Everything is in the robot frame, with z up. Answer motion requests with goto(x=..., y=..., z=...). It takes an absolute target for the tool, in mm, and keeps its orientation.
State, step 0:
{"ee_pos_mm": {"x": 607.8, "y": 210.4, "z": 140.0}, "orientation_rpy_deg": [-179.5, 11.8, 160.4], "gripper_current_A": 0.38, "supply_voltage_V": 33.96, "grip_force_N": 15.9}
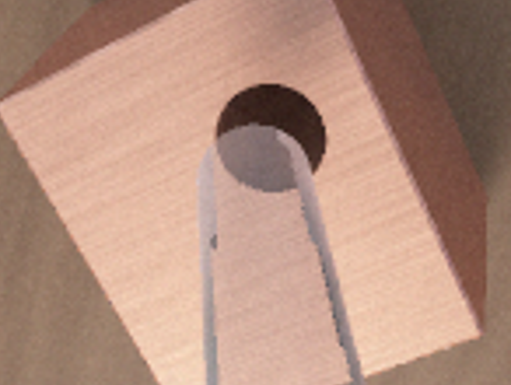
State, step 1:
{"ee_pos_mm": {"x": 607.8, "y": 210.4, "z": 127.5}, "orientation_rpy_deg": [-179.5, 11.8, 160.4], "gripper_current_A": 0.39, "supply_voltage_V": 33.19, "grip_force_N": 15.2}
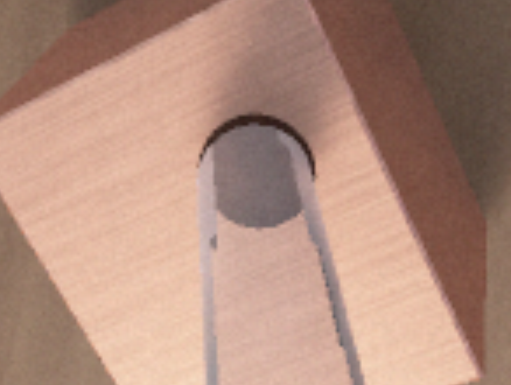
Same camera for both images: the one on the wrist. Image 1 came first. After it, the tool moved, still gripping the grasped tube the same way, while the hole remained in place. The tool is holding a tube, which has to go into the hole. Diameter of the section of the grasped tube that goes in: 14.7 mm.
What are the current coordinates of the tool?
{"x": 607.8, "y": 210.4, "z": 127.5}
